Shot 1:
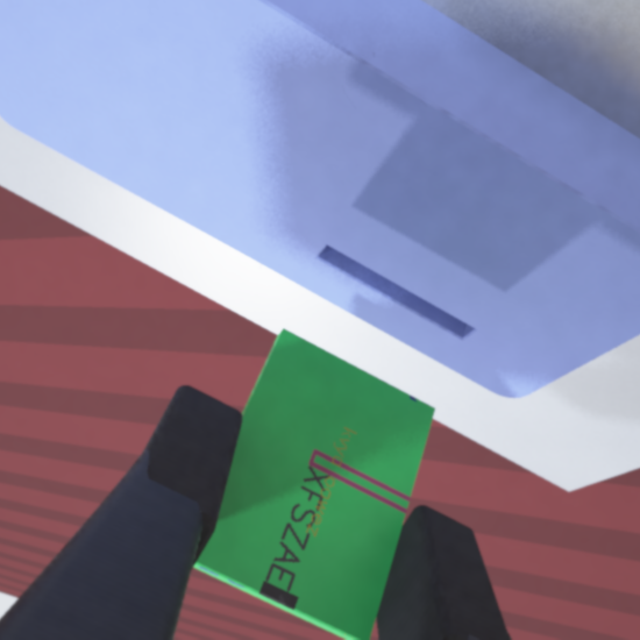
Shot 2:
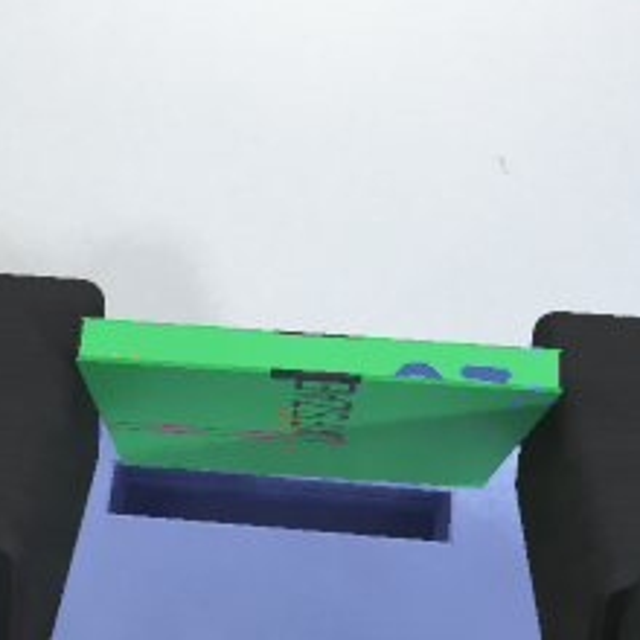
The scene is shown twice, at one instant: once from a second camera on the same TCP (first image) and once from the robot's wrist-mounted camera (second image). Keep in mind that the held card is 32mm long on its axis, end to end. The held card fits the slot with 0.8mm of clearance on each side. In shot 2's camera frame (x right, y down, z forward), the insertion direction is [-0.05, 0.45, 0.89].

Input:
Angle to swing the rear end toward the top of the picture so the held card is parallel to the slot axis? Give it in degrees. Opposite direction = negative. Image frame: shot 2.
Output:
0

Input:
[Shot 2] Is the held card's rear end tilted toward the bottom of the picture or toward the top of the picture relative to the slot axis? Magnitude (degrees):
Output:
0°

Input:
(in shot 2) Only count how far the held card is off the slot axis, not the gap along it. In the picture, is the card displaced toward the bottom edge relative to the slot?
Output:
No

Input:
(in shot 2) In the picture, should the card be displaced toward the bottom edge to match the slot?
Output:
Yes

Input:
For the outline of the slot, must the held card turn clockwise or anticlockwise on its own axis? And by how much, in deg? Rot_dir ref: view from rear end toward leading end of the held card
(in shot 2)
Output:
Clockwise, 1°

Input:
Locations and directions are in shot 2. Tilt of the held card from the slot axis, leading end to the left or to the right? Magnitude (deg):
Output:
0°

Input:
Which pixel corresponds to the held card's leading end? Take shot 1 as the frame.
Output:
[357, 370]

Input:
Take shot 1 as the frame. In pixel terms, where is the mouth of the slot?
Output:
[396, 293]

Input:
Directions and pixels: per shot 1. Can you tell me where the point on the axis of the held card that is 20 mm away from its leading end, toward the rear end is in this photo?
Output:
[308, 504]

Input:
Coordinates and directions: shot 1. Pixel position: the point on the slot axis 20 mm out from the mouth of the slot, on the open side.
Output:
[355, 408]

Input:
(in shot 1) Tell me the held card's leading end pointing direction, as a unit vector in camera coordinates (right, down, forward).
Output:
[0.33, -0.76, 0.56]

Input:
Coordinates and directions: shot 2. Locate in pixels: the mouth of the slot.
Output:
[281, 502]

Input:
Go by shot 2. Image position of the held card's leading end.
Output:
[303, 460]

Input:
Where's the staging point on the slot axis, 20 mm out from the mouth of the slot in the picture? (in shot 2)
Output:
[285, 457]

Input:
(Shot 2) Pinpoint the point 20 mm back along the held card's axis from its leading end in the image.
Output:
[313, 401]

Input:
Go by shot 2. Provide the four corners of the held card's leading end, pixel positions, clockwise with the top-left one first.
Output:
[127, 433], [482, 456], [481, 488], [123, 465]

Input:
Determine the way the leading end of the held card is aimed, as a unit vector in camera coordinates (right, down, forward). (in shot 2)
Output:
[-0.05, 0.45, 0.89]

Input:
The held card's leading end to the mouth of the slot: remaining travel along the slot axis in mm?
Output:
14 mm

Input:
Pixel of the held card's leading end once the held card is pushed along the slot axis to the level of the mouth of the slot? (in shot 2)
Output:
[298, 492]

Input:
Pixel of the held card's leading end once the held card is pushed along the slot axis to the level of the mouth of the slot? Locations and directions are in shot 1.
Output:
[386, 292]

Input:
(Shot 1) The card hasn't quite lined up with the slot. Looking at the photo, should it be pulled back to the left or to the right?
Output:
It should be pulled back to the right.

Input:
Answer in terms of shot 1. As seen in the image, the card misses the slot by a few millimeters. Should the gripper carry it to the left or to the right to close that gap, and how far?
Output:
To the right, 1 mm
